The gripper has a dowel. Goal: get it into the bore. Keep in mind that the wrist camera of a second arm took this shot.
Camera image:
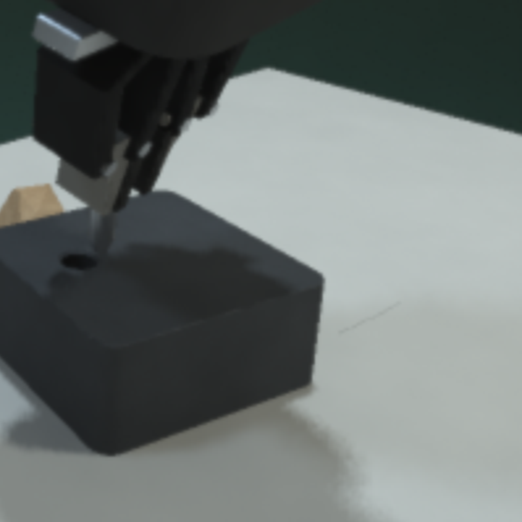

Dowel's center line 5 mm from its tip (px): (101, 235)
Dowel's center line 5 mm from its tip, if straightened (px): (100, 234)
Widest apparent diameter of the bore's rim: 36 px
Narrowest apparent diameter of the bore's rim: 17 px
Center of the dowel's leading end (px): (100, 249)

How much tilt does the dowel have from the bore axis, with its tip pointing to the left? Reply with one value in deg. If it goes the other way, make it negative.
+1.0
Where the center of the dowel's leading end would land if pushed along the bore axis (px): (99, 266)
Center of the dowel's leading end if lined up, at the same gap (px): (79, 243)

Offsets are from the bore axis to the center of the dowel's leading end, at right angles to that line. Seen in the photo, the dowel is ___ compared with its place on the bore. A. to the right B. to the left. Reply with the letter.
A
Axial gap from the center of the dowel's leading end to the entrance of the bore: 5 mm
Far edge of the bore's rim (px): (79, 251)
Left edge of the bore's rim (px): (60, 258)
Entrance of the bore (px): (78, 259)
